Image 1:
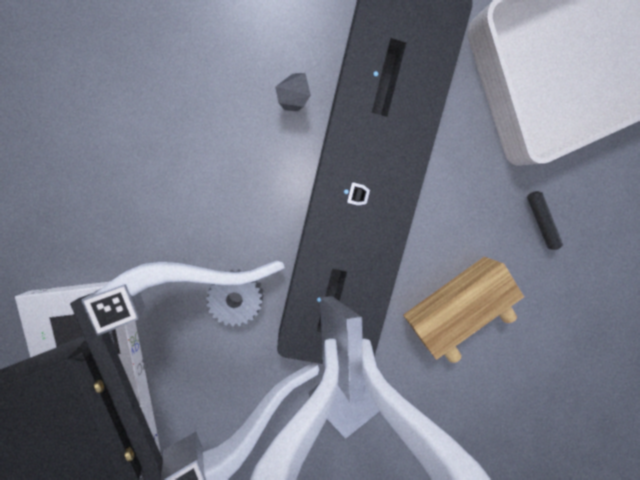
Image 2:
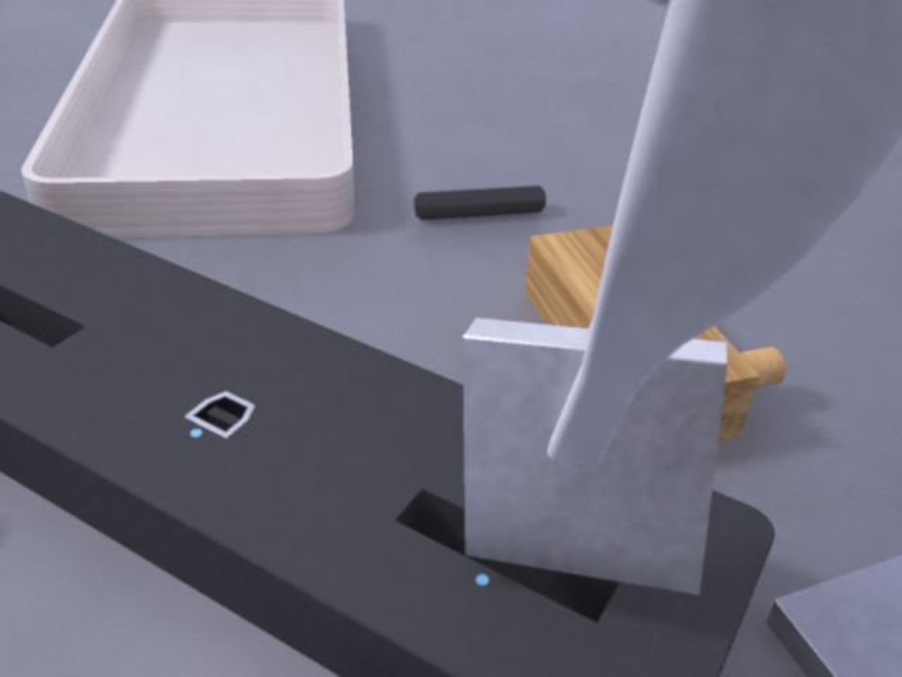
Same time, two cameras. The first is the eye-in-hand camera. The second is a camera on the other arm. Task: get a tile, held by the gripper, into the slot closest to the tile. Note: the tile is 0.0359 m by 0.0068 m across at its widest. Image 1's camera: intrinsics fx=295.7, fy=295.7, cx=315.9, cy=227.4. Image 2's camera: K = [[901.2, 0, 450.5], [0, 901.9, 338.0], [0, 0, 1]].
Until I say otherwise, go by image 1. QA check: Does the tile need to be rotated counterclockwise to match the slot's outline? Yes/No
No

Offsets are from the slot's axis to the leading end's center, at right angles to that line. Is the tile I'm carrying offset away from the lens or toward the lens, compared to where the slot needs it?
It's offset away from the lens.

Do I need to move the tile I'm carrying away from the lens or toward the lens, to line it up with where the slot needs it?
I need to move it toward the lens.

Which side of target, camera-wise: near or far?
Far.

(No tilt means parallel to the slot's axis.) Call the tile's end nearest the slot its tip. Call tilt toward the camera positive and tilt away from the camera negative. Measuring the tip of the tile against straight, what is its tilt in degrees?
-3°

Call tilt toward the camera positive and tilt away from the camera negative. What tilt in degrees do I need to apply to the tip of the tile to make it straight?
+3°

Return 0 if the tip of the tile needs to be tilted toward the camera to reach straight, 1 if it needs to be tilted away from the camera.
0

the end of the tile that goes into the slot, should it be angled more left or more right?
right

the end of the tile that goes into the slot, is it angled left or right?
left

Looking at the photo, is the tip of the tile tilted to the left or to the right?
To the left.

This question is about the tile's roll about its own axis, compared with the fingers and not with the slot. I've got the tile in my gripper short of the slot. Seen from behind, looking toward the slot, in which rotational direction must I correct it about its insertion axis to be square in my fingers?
Clockwise

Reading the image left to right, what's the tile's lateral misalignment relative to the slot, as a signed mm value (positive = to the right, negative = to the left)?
-7 mm

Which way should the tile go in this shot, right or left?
It should go right.

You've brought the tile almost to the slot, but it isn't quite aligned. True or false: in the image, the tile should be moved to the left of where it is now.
False
